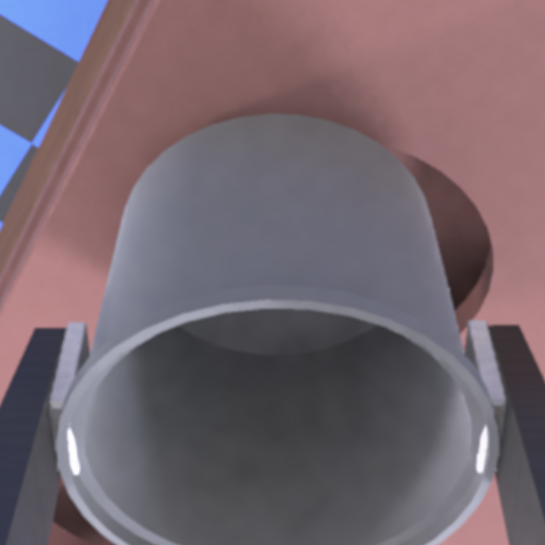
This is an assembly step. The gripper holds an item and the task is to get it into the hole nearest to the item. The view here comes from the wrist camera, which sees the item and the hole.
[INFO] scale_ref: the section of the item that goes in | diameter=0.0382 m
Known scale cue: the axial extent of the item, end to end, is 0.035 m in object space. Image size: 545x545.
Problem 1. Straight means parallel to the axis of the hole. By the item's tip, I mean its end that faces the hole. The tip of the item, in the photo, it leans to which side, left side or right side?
left
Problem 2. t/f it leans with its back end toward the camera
true
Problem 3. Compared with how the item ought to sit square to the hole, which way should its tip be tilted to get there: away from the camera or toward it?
Toward it
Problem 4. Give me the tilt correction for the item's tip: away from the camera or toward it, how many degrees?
Toward the camera, 2.2°
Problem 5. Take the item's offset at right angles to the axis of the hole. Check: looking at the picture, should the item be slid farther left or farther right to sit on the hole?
Farther right
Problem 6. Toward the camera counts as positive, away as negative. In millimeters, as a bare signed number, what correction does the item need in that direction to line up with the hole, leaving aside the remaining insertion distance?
-5.0
